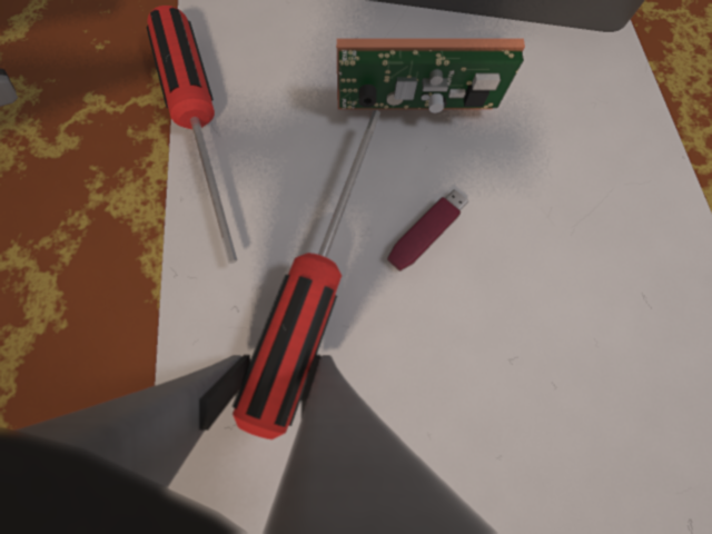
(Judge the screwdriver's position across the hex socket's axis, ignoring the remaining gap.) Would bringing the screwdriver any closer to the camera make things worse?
No
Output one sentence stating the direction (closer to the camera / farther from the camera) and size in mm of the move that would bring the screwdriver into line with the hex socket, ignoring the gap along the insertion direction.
Move it 3.7 mm closer to the camera.
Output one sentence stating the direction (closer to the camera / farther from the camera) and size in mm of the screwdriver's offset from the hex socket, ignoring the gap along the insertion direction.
The screwdriver is 3.7 mm farther from the camera.
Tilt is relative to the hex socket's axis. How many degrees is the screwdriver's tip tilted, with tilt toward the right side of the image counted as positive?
19°
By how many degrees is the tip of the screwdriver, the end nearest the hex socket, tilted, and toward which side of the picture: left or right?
19° to the right
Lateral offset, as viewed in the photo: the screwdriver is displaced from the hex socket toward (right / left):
Right
